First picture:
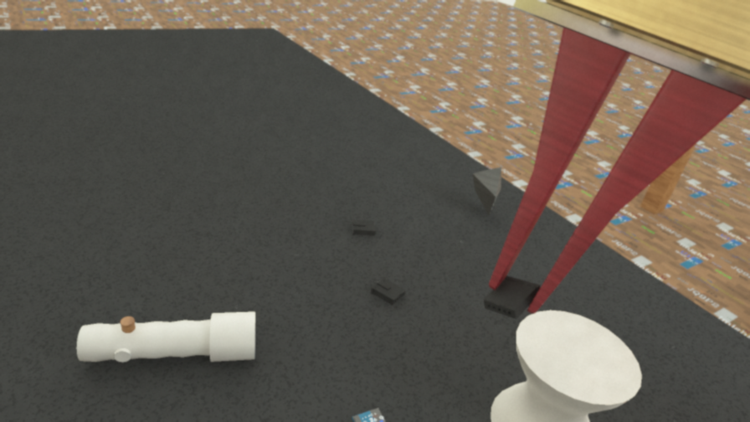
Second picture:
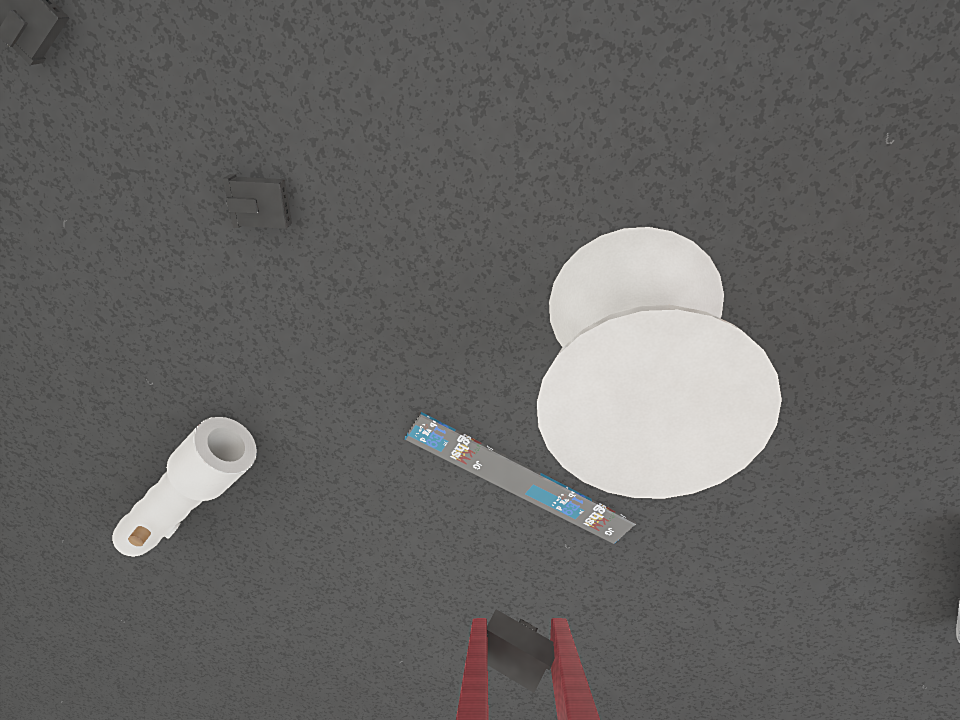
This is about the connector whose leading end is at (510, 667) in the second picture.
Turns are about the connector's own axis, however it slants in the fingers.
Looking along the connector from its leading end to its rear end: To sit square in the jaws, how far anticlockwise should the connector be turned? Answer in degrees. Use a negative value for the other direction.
-28
